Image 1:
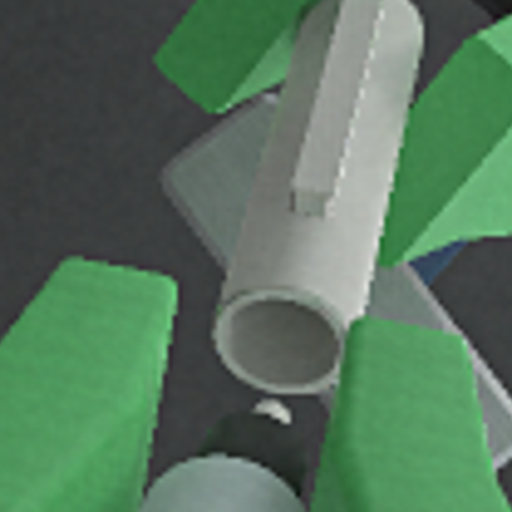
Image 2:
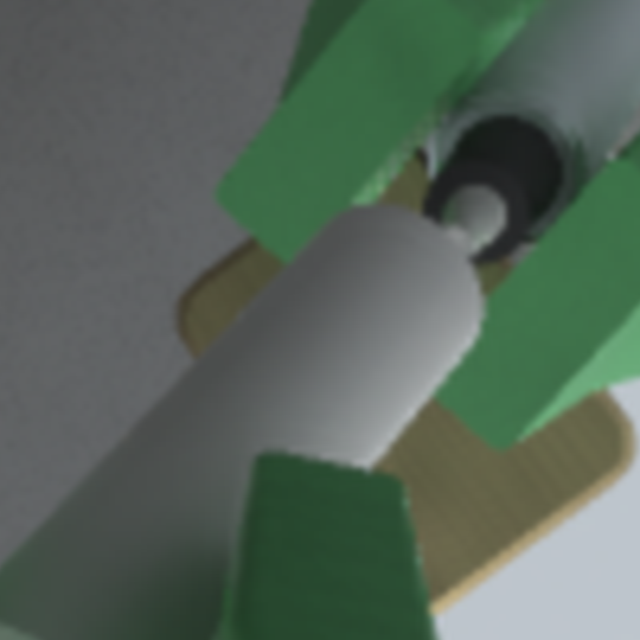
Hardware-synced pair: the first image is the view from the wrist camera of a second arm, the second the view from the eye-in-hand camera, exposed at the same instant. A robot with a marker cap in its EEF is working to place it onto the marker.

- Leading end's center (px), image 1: x=282, y=343
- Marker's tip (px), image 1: x=270, y=416
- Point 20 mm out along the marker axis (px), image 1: x=315, y=298
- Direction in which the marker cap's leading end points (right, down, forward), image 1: [-0.15, 0.62, -0.77]
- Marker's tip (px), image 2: x=454, y=244
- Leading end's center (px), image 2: x=397, y=285
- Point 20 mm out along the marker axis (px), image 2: x=376, y=354
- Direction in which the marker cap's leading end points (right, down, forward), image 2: [0.46, -0.51, 0.73]
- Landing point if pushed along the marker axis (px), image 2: x=462, y=196
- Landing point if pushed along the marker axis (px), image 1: x=241, y=446
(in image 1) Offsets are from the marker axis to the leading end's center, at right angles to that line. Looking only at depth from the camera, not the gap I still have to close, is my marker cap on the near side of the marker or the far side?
It's on the far side.
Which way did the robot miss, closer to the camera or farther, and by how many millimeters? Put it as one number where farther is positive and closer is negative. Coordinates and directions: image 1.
+3.0 mm
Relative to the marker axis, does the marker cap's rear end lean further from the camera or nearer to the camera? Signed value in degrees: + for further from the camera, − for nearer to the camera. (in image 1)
-16
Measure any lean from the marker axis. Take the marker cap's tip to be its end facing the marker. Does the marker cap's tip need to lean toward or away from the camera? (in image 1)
It needs to lean toward the camera.
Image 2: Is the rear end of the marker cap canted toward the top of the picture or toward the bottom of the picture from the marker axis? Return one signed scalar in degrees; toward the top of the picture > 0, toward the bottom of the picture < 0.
-11
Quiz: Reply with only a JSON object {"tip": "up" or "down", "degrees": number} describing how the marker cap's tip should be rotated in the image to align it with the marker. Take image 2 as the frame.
{"tip": "down", "degrees": 11}
